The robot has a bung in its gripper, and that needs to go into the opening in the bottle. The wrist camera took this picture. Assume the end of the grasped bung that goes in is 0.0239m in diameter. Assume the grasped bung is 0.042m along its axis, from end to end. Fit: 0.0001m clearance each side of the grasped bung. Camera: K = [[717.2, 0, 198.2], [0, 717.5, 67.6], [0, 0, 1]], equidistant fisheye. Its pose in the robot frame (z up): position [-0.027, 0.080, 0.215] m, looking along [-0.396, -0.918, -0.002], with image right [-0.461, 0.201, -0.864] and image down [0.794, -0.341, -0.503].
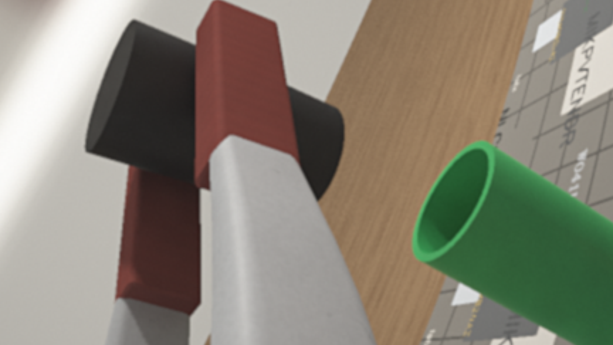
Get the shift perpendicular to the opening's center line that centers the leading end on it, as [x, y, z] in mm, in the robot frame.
[-5.8, 2.6, 0.0]
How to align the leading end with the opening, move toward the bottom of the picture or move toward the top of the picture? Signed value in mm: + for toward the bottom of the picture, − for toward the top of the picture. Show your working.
Leading end at (314, 157), opening at (451, 200)
Gap along the axis ≈ 29.4 mm
Pushed straight in, it lands at (435, 227)
Its miss has a component of 31.5 px toward the bottom of the picture
Scale that way ≈ 4.94 px/mm
Offset = 31.5 / 4.94 = 6.4 mm
Answer: -6.4
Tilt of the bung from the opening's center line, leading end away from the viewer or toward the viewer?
away
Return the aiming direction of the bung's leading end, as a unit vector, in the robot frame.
[-0.25, -0.16, -0.96]
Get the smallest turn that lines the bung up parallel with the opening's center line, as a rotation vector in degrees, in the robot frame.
[9, -14, 0]
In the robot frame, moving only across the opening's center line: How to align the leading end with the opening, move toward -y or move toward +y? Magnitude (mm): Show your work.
Move toward the bottom of the picture ≈ -6.4 mm, along [0.92, -0.39, 0.00]
Move away from the viewer ≈ -0.1 mm, along [-0.39, -0.92, 0.00]
y: -6.4 × -0.39 + -0.1 × -0.92 = 2.6 mm
Answer: 2.6 mm +y
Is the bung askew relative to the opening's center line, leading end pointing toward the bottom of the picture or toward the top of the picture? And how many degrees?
10° up
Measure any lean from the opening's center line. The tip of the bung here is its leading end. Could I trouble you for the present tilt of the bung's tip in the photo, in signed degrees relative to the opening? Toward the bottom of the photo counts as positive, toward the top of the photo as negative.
-10°
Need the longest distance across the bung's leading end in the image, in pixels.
109
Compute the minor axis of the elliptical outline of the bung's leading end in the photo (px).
47
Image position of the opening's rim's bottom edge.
(421, 251)
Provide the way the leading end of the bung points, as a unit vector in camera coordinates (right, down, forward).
[0.91, 0.34, 0.25]
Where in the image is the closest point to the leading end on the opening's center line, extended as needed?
(331, 129)
